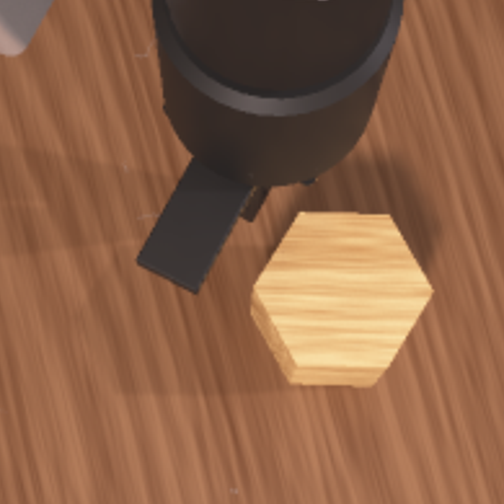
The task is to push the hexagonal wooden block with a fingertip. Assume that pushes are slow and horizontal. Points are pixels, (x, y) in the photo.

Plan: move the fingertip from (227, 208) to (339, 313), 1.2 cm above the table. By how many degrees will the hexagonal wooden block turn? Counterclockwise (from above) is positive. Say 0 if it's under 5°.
0
